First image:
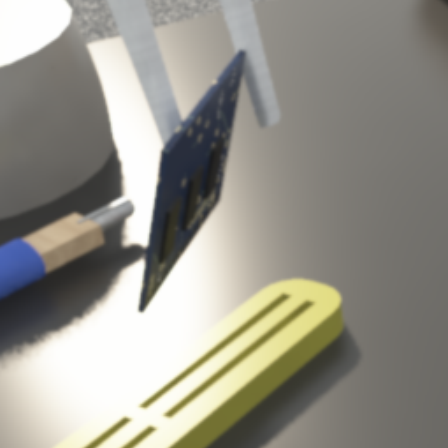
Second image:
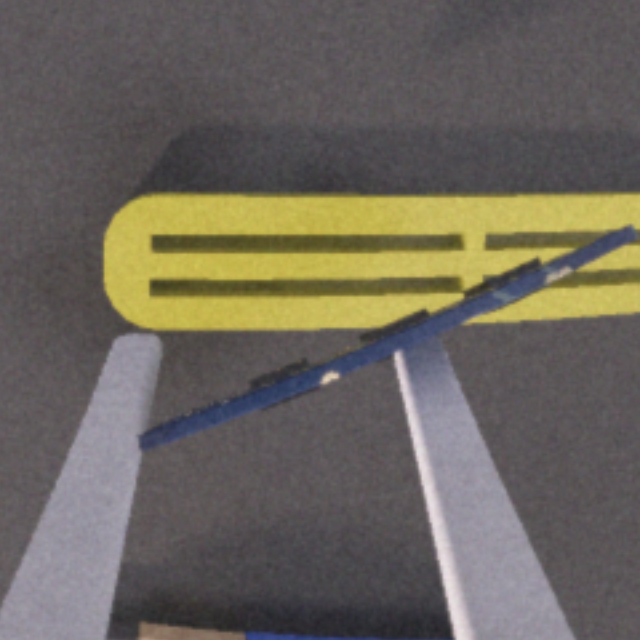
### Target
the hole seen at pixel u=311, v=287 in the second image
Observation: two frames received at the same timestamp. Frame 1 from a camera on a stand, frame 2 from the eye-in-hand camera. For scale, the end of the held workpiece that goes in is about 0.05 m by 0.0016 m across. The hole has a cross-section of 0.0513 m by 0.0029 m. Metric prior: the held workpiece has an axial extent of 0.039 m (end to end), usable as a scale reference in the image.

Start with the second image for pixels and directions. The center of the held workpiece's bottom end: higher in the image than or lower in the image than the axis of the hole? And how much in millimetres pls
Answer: Lower, 3.9 mm
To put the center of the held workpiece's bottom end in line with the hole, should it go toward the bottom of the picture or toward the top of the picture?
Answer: Up
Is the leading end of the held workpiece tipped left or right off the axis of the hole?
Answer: Right
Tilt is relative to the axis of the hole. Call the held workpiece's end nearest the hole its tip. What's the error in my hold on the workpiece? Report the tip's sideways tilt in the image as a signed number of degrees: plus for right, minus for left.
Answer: 7°
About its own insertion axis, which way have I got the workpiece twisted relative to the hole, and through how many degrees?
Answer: Counterclockwise, through 22 degrees.
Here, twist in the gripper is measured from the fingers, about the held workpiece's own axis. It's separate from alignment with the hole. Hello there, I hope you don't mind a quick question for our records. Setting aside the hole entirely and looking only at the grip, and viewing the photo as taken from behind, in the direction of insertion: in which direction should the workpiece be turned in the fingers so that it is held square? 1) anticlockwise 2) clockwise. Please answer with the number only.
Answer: 2
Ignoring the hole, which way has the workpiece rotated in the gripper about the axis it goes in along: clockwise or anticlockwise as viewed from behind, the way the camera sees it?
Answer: anticlockwise
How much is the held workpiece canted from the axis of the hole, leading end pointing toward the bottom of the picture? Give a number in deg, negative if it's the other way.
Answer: +16
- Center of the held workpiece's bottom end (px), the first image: (180, 253)
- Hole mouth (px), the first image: (218, 348)
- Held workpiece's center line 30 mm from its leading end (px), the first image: (200, 134)
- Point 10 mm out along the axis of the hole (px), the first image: (211, 310)
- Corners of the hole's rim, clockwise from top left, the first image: (135, 406), (282, 292), (292, 295), (145, 410)
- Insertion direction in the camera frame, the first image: [0.06, 0.84, 0.53]
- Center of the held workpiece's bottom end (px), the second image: (358, 350)
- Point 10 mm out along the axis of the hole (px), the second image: (323, 300)
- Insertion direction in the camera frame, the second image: [-0.13, 0.01, 0.99]
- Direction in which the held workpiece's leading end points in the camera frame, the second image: [0.00, 0.29, 0.96]
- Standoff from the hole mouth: 24.8 mm
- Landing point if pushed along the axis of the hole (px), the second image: (323, 311)
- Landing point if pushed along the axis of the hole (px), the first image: (198, 348)
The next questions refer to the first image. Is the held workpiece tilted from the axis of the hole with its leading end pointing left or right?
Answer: Left
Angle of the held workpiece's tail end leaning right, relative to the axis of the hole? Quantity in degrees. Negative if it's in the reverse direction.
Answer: +16
